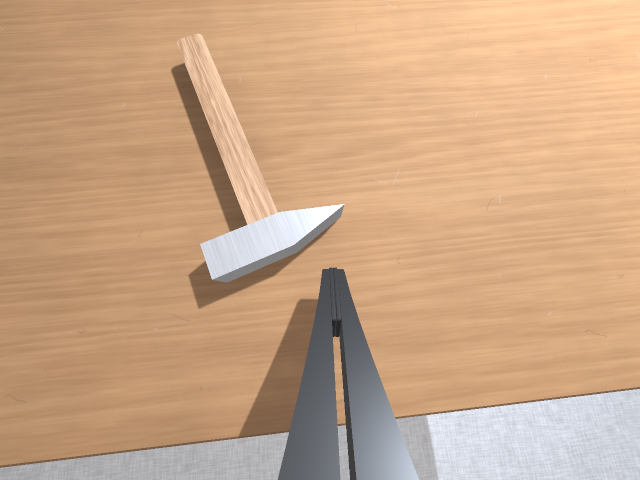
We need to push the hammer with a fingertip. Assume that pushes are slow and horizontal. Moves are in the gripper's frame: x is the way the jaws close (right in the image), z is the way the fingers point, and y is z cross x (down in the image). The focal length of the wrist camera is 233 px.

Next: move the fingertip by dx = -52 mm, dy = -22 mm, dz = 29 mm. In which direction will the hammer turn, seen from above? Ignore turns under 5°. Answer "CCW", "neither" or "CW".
neither

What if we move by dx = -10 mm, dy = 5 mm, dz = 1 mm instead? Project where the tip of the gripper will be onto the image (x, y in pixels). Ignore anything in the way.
[317, 280]

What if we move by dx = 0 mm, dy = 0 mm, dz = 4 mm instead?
[332, 271]

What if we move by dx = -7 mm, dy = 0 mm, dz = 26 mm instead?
[320, 249]

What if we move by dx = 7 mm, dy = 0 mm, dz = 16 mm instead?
[341, 258]
